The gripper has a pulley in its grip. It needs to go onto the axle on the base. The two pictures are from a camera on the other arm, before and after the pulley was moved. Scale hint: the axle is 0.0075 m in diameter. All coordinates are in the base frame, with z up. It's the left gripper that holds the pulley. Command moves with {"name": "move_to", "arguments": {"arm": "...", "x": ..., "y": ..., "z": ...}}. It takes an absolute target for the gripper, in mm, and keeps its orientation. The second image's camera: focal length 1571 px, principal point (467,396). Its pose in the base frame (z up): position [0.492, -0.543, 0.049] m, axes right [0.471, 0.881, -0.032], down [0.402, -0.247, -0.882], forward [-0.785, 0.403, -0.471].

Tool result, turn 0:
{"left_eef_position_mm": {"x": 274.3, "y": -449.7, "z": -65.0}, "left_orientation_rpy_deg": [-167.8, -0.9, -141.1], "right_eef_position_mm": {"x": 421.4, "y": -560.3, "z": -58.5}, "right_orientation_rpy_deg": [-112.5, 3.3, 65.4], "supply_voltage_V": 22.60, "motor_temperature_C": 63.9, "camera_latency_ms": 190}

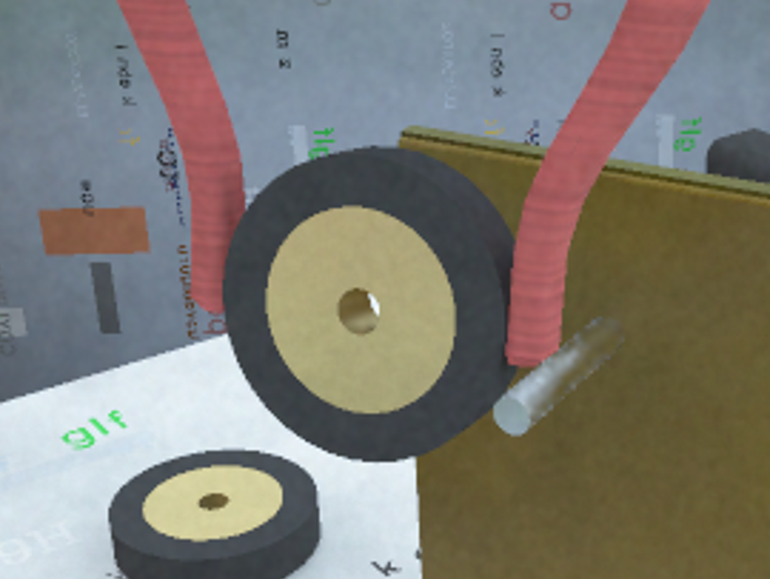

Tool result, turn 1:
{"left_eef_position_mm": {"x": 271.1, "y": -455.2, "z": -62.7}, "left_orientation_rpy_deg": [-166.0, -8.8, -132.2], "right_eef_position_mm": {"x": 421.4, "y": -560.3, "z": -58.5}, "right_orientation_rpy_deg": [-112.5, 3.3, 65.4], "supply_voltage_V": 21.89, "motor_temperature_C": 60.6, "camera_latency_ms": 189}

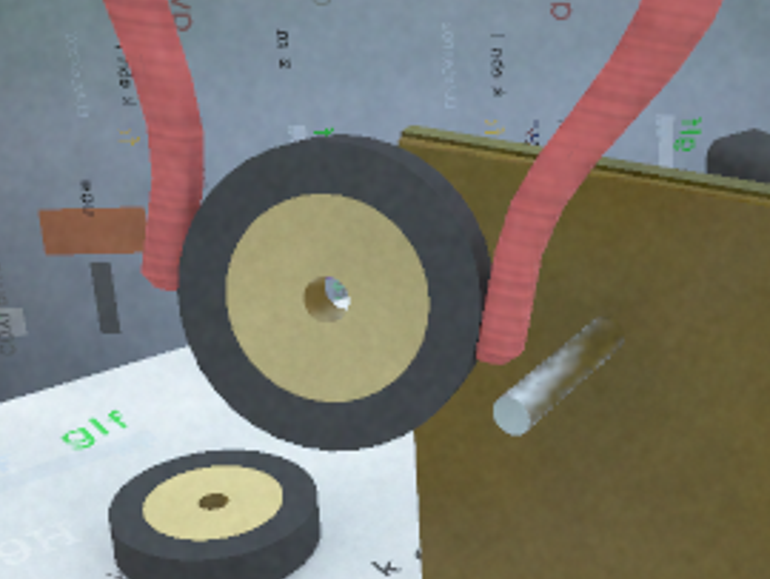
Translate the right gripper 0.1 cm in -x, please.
{"name": "move_to", "arguments": {"arm": "right", "x": 420.4, "y": -560.3, "z": -58.5}}

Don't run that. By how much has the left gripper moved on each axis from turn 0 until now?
{"x": -3.2, "y": -5.5, "z": 2.3}

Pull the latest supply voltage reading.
21.89 V
